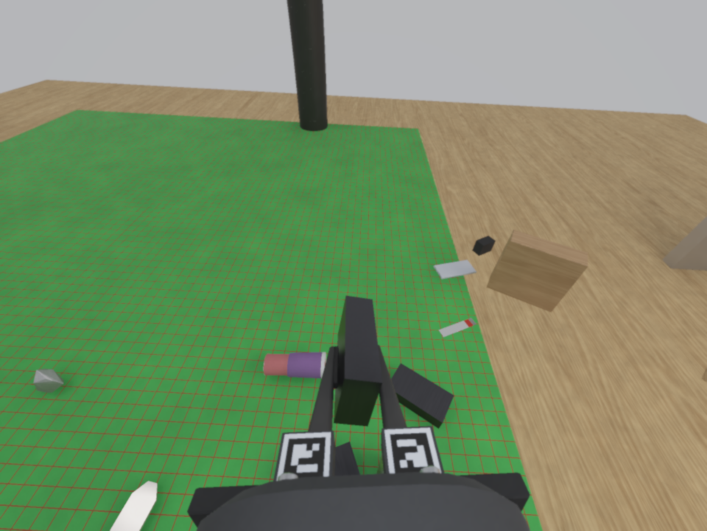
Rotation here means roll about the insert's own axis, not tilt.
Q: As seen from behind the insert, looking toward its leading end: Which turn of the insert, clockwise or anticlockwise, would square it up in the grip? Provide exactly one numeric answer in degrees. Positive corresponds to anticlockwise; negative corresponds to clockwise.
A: 12
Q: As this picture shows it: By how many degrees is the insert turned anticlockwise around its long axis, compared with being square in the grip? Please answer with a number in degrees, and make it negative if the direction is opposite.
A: -12
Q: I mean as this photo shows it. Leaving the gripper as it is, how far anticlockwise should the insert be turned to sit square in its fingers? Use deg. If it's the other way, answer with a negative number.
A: 12
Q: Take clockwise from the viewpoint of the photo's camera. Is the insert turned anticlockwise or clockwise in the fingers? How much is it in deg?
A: Clockwise, 12°
